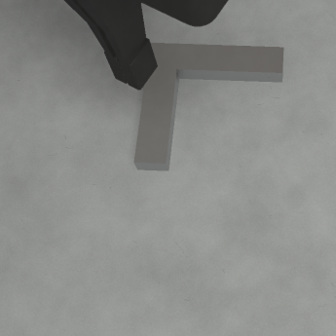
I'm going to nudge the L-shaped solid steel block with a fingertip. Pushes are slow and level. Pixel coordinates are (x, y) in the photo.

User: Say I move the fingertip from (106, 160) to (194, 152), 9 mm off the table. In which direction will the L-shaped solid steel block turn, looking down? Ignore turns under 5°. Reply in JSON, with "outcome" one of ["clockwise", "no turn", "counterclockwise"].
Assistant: {"outcome": "counterclockwise"}

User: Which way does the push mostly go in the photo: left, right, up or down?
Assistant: right
